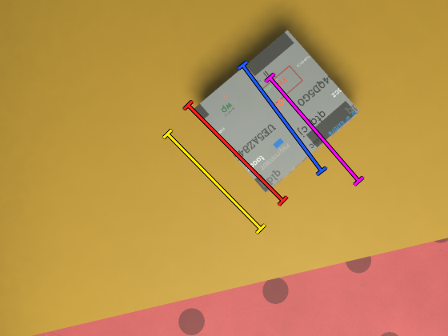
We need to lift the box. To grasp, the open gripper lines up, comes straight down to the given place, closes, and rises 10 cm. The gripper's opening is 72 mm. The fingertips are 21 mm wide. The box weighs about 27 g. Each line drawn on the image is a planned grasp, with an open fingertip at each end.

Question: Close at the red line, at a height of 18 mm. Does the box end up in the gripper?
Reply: Yes
